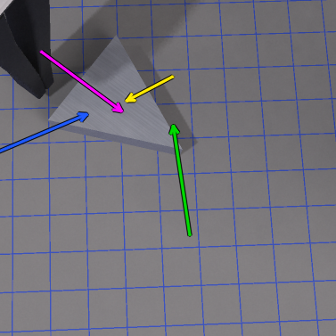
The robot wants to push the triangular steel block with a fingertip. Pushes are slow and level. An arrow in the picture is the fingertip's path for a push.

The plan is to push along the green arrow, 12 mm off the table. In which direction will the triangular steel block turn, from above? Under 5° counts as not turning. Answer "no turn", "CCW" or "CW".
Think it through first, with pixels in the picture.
The push goes from (189, 234) to (173, 125).
In the picture, it goes mostly up.
The center of mass is at (115, 104).
The push's line passes right of the center of mass.
Pushing up, right of the center of mass, turns it counterclockwise.
Answer: CCW
